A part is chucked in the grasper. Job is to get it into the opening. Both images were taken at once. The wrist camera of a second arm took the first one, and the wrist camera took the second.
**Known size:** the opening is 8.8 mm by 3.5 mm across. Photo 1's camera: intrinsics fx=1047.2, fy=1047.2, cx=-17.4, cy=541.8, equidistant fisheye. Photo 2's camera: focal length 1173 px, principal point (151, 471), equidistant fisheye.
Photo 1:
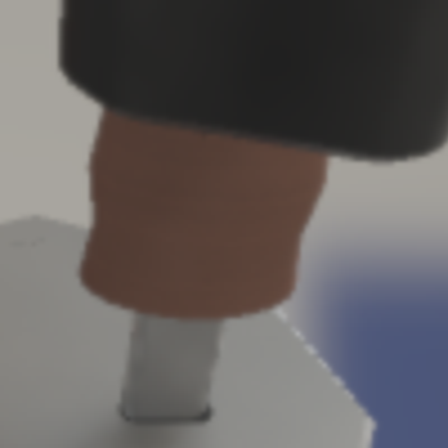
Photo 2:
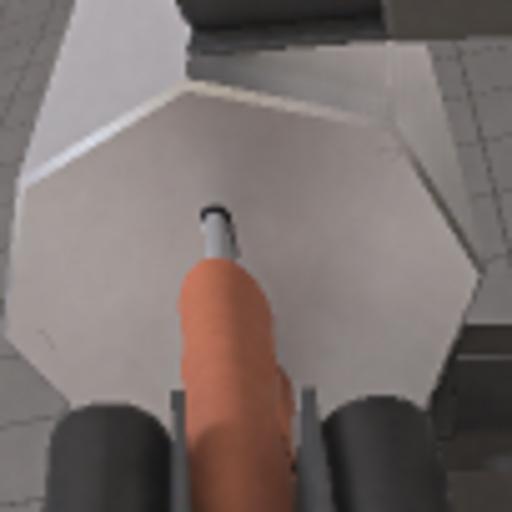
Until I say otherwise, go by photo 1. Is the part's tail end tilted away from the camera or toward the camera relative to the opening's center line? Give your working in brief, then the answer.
If it were straight, the part would be seen about 45° from end-on
It's seen about 41° from end-on
Its tail end leans 45 - 41 = 4° toward the camera, so its tip points away from the camera
Answer: toward
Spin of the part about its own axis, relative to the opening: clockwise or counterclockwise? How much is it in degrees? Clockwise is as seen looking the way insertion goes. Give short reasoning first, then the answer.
Across its tip, its midline runs from (119, 408) to (204, 407)
Matched to the opening, that would run from (119, 407) to (204, 408)
So it's rolled about 2° counterclockwise
Answer: 2 degrees counterclockwise
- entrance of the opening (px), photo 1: (165, 410)
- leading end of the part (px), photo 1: (162, 407)
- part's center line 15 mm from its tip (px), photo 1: (186, 288)
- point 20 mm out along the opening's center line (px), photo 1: (197, 232)
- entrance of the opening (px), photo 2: (219, 235)
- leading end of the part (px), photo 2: (220, 238)
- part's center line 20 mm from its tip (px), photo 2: (229, 344)
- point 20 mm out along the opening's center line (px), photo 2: (214, 342)
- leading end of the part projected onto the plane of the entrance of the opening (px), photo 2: (220, 237)
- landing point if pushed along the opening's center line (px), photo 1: (162, 409)
